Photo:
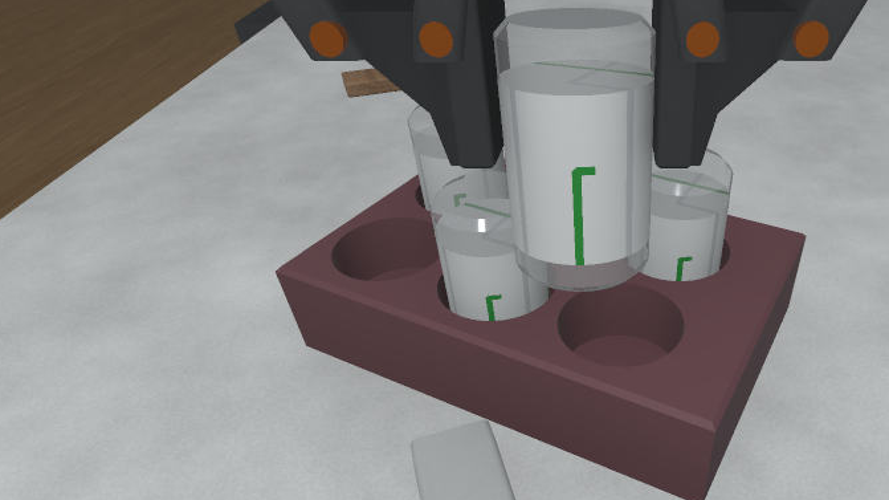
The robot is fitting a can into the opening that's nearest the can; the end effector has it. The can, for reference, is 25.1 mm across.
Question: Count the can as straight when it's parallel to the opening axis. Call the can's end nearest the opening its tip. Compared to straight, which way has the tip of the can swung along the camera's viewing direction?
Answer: Toward the camera
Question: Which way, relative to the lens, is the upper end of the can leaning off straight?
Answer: Away from the lens
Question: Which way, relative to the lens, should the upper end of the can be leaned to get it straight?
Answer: Toward the lens
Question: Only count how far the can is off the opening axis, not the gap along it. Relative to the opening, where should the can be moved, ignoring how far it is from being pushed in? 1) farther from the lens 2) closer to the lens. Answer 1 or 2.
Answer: 1
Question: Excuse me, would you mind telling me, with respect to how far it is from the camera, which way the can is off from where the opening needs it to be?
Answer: Too near the camera
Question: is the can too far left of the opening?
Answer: yes
